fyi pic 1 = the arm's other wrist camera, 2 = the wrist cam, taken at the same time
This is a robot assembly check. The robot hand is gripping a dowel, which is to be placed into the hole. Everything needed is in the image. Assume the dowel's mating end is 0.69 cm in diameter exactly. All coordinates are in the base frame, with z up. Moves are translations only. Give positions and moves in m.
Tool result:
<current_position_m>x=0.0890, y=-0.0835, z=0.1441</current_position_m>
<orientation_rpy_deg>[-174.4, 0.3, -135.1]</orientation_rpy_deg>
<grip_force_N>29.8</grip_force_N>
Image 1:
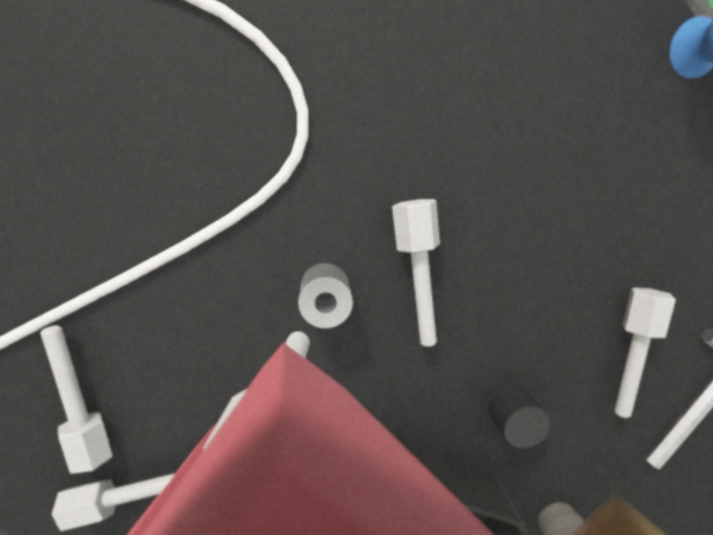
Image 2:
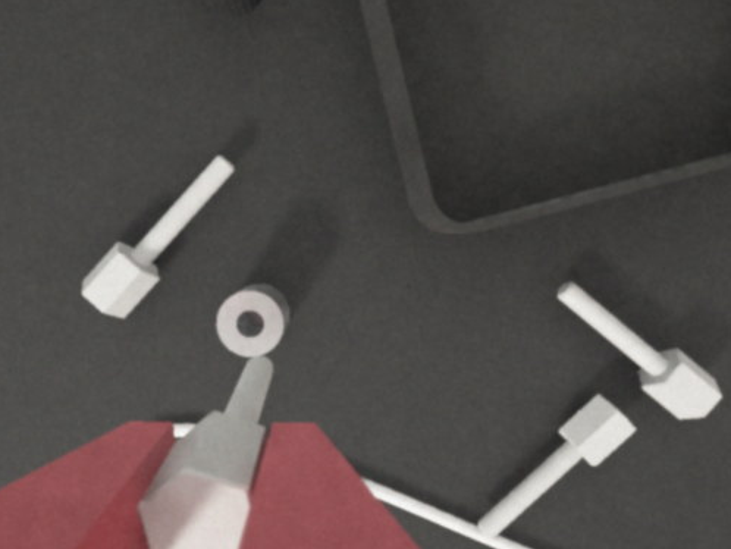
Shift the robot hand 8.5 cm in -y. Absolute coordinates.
x=0.0890, y=-0.1685, z=0.1441
